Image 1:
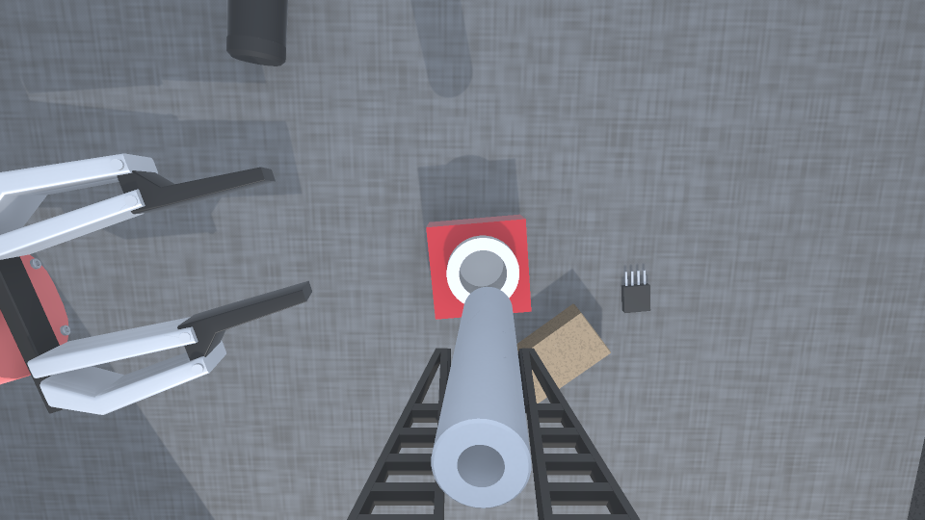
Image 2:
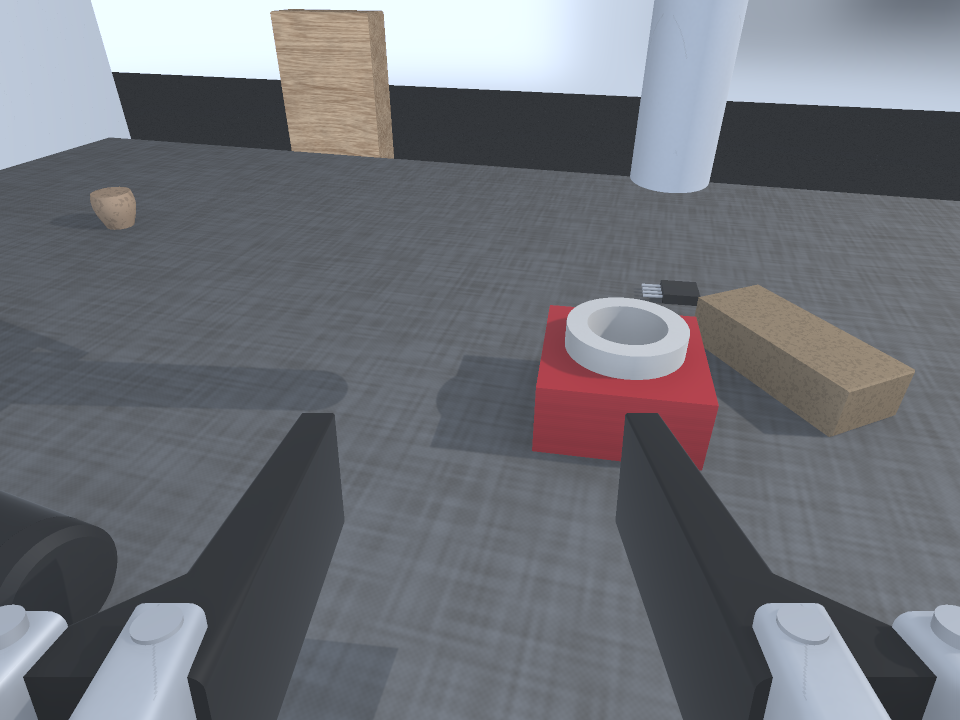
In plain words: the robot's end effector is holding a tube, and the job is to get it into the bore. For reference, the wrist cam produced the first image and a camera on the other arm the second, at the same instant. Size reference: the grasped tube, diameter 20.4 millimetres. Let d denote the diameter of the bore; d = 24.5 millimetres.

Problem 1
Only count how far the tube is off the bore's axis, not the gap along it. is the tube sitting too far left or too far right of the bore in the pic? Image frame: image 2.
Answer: too far right
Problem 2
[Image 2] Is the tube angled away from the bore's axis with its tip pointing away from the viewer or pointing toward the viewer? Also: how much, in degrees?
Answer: Away, 4°
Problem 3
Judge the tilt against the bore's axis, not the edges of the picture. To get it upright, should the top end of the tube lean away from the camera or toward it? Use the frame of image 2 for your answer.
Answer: away
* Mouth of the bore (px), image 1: (483, 273)
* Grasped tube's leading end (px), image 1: (487, 310)
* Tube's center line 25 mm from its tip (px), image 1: (486, 331)
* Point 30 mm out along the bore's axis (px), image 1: (486, 289)
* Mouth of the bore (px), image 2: (627, 324)
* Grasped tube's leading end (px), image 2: (669, 178)
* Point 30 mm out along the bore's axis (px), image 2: (641, 231)
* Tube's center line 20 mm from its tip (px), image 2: (682, 99)
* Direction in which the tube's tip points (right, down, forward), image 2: [0.01, 0.80, 0.59]
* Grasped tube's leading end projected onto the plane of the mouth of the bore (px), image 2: (644, 326)
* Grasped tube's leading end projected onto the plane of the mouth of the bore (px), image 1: (483, 283)
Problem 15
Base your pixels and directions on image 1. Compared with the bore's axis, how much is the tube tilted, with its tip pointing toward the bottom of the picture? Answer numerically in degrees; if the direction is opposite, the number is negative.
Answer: 0
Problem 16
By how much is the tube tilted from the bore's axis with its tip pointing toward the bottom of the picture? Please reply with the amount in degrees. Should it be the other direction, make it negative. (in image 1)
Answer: 0
